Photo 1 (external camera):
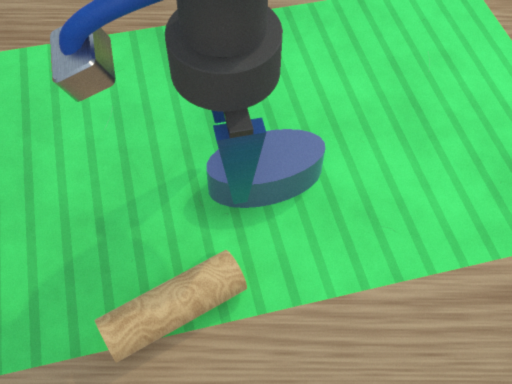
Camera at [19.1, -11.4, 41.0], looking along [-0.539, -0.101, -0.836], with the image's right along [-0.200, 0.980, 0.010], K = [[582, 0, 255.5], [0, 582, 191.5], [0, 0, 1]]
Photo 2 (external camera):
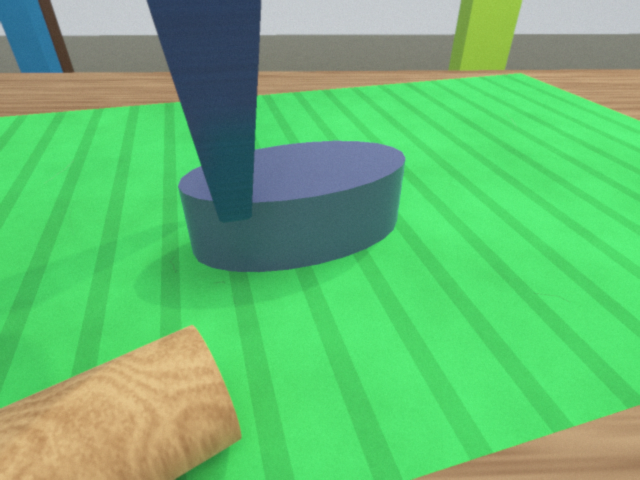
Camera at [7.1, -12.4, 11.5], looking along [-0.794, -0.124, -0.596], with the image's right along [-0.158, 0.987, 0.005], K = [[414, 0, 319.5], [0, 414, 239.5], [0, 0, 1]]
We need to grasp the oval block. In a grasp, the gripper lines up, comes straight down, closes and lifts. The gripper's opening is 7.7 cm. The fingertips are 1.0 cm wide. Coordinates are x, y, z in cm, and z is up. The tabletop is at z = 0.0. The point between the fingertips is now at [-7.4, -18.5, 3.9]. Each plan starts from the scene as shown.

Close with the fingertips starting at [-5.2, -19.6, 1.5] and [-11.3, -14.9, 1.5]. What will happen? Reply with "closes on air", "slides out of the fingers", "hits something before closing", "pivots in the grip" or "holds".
hits something before closing

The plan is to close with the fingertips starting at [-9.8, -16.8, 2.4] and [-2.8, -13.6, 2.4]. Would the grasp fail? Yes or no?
Yes

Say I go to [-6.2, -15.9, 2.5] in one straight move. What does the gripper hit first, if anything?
The oval block

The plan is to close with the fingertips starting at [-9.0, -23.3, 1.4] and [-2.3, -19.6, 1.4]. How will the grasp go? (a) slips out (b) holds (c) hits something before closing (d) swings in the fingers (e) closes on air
e

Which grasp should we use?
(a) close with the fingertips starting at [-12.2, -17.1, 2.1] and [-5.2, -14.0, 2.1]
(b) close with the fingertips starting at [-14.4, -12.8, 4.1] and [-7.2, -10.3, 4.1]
(a)

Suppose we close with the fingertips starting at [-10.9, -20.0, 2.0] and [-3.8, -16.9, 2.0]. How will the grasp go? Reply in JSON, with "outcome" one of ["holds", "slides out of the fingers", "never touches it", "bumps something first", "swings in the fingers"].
{"outcome": "holds"}

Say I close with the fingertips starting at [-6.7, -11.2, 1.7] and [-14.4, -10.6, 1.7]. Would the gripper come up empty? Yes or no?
Yes

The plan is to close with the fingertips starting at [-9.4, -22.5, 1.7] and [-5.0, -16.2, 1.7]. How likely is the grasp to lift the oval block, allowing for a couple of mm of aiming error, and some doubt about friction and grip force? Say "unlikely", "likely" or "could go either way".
unlikely

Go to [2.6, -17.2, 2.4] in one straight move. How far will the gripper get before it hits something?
About 3.6 cm

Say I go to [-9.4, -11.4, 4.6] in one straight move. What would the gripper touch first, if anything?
Nothing

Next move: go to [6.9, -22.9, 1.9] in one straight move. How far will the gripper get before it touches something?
About 5.7 cm
